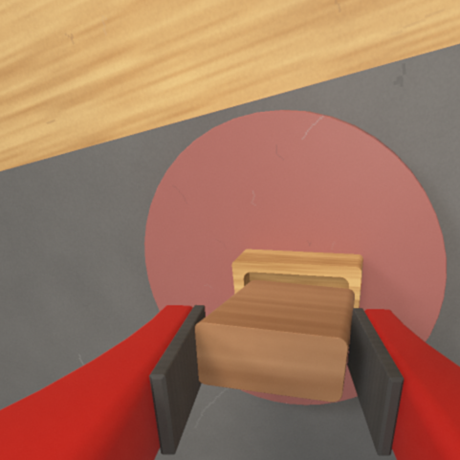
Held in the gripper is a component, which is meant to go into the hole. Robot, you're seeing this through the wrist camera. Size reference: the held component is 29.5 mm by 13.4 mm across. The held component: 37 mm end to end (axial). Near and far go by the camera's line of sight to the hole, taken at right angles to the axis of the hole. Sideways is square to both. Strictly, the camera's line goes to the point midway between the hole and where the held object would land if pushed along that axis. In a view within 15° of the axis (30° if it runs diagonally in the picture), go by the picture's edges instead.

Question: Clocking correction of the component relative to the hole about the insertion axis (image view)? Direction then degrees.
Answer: CCW 2.0 deg

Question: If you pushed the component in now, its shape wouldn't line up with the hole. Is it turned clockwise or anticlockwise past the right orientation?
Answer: It's turned clockwise past it.

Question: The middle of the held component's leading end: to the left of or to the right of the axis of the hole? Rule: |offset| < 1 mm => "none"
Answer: right

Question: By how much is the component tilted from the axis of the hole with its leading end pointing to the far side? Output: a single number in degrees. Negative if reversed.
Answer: 8.7

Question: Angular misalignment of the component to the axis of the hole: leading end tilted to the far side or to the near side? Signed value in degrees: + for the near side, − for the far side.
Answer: -8.7

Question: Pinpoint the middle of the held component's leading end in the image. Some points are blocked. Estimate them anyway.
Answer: (299, 307)

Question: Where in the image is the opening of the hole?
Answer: (295, 298)

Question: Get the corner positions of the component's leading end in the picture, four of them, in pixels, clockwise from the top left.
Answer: (248, 279), (355, 289), (350, 336), (248, 324)

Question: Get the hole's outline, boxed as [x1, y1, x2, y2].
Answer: [242, 271, 349, 324]

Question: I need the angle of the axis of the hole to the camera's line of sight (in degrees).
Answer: 26.8

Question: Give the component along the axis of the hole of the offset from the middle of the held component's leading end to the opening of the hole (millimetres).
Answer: 5

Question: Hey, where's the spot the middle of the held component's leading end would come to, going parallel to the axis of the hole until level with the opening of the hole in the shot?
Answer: (302, 300)

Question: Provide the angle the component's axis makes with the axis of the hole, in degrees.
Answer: 9.0
